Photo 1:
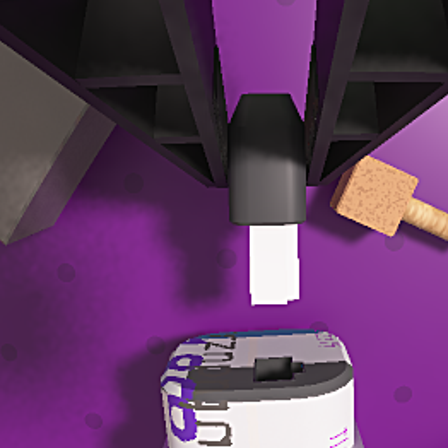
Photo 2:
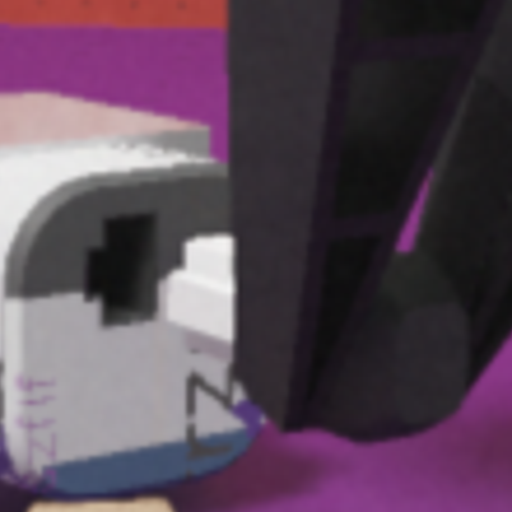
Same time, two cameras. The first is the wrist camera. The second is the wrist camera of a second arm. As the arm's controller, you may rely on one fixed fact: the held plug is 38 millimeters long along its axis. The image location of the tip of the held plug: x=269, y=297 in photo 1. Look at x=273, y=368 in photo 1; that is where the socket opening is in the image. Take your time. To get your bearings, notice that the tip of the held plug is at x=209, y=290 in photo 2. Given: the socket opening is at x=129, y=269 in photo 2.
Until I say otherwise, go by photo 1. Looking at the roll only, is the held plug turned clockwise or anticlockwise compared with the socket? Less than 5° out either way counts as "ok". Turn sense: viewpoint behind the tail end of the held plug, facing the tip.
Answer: ok
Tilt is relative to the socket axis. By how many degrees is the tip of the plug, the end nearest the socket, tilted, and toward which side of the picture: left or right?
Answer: 2.3° to the left
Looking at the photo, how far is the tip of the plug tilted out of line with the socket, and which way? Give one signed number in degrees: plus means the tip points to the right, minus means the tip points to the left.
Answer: -2.3°
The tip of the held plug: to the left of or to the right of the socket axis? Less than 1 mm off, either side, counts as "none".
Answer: none
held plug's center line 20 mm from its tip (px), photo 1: x=267, y=193
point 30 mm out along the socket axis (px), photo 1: x=264, y=219
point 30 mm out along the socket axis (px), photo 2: x=296, y=314
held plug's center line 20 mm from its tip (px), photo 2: x=320, y=326
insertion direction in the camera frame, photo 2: [-0.64, -0.10, 0.76]
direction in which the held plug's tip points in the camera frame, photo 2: [-0.61, -0.12, 0.78]
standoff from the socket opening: 14.9 mm
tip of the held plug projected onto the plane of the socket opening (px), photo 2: x=129, y=268
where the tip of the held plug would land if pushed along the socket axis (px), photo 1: x=273, y=368
